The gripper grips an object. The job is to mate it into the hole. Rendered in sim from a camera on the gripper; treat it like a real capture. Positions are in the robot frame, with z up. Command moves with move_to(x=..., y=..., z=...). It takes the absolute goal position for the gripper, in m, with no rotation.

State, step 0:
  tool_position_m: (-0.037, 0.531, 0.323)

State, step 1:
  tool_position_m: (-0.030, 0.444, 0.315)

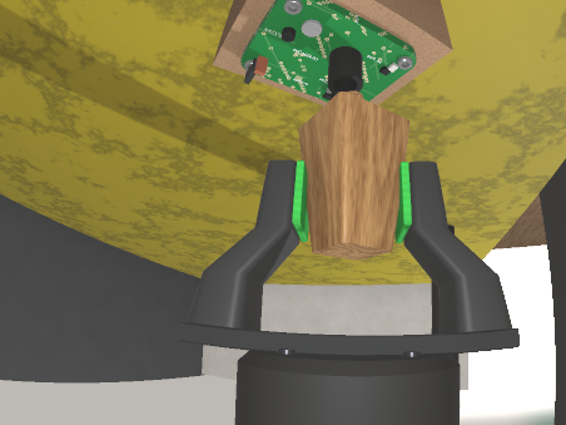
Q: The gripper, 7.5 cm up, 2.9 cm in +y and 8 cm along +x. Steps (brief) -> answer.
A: Now at (-0.030, 0.444, 0.315)
Move by (0.080, 0.029, 0.075)
x: -0.030 + 0.080 = 0.050
y: 0.444 + 0.029 = 0.473
z: 0.315 + 0.075 = 0.390
So: move_to(x=0.050, y=0.473, z=0.390)
